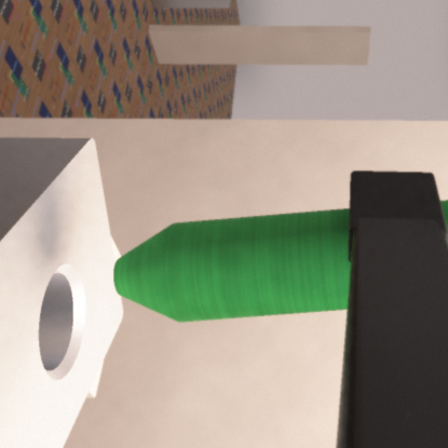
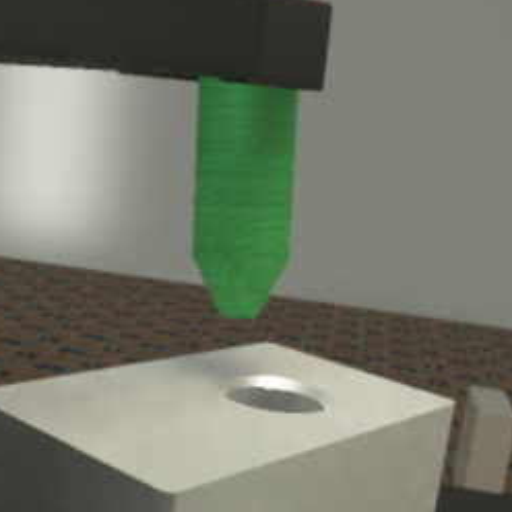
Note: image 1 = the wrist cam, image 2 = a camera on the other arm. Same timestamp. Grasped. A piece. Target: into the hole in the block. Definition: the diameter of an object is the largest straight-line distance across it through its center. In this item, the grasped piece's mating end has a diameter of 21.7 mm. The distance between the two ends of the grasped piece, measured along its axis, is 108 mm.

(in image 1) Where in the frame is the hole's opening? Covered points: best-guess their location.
(63, 321)
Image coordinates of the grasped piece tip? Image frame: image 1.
(120, 276)
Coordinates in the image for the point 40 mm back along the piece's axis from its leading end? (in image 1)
(300, 262)
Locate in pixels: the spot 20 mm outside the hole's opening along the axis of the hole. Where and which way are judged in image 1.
(150, 322)
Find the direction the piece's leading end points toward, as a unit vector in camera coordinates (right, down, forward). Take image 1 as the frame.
[-0.99, 0.09, 0.05]
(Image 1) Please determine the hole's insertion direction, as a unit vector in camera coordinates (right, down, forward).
[-1.00, -0.01, 0.01]
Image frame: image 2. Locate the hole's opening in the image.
(275, 393)
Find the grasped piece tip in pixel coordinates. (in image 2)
(238, 315)
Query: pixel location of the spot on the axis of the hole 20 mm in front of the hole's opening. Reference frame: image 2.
(287, 305)
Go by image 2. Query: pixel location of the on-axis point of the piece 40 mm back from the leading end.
(246, 134)
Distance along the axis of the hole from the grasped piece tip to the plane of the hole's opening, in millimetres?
15 mm
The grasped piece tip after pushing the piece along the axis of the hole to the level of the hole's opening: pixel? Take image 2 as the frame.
(230, 378)
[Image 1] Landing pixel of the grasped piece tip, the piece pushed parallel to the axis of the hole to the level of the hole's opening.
(52, 276)
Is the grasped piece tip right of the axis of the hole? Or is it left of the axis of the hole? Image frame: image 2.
left
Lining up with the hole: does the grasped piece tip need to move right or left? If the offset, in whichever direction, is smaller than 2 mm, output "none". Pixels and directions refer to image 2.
right
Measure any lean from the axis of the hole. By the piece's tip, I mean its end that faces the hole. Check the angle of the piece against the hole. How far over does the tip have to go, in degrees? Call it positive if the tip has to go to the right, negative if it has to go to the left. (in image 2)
-4°
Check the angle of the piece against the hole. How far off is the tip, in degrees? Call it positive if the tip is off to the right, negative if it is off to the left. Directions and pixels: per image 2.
+4°
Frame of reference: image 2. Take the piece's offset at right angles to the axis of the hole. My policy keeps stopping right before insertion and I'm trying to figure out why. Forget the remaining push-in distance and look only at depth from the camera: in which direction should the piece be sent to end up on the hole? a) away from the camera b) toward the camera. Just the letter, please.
b
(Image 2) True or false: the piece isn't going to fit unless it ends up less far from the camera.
True
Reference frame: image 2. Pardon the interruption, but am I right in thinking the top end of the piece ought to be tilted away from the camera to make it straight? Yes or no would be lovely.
No
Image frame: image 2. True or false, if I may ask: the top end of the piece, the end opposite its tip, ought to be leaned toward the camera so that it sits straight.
True
